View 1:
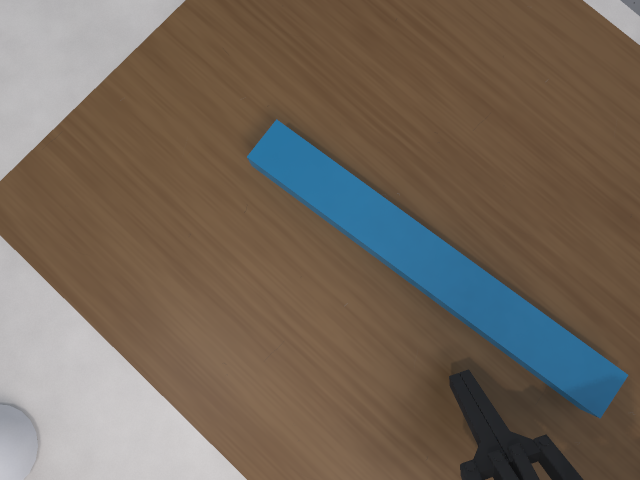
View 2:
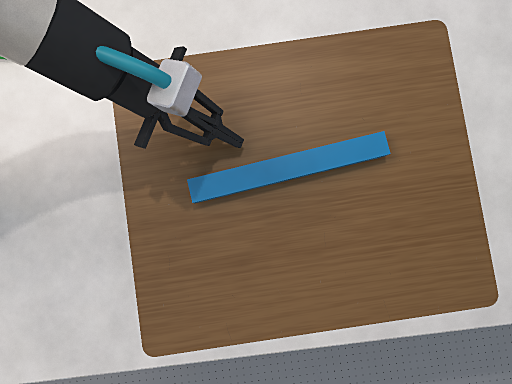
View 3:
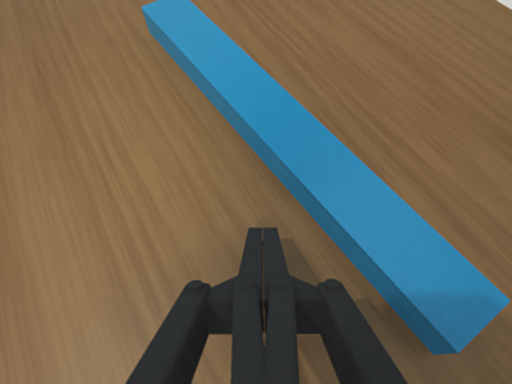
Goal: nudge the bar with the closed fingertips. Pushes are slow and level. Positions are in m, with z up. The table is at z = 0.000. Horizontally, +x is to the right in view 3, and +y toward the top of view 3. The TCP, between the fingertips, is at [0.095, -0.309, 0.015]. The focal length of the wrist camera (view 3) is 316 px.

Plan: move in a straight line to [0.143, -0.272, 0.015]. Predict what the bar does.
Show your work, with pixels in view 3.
The push goes from [262, 239] to [355, 169].
In view 3, it goes mostly right.
The center of mass is at [272, 123]. Projected to the push's height, it's at [272, 117].
The push's line passes below the center of mass.
Pushing right, below the center of mass, turns it counterclockwise.
Answer: It slides, and turns counterclockwise by about 15° (seen from above).
